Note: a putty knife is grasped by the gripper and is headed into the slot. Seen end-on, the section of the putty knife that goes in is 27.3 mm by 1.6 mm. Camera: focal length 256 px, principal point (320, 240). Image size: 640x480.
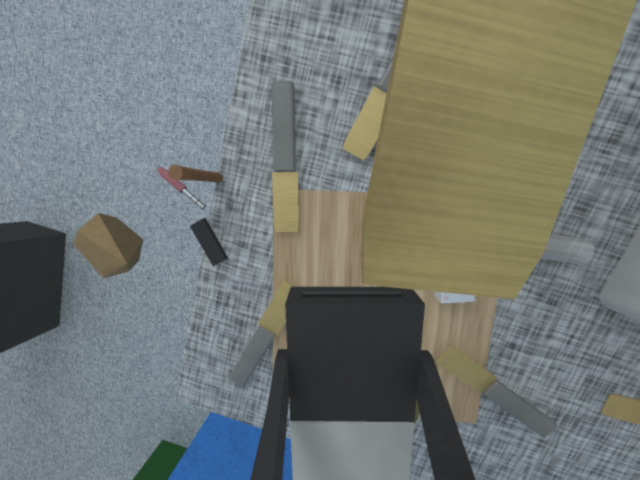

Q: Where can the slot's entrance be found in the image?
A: (352, 294)
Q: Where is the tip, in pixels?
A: (440, 291)
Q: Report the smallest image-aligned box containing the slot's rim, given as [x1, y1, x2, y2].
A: [302, 292, 403, 296]
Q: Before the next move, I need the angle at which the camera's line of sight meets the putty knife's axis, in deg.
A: 71.7°
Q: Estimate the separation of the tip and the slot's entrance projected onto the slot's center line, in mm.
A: 16 mm
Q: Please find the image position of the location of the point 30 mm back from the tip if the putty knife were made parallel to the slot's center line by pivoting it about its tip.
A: (464, 62)
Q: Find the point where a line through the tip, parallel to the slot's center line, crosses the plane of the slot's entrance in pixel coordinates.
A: (431, 383)
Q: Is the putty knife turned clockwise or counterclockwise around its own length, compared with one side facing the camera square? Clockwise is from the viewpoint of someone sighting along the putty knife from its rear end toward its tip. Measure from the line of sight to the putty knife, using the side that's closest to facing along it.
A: counterclockwise
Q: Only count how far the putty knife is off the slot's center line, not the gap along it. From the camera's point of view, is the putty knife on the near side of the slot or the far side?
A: The near side.
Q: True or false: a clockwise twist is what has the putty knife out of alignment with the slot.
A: False
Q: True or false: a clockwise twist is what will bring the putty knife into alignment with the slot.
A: True
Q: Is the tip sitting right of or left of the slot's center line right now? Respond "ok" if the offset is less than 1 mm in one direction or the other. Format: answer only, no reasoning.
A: right
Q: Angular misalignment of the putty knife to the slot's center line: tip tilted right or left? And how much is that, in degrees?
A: left, 8.9°
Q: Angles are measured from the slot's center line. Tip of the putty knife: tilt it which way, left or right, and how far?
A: 8.9° to the right
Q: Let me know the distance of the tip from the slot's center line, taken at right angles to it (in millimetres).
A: 35 mm
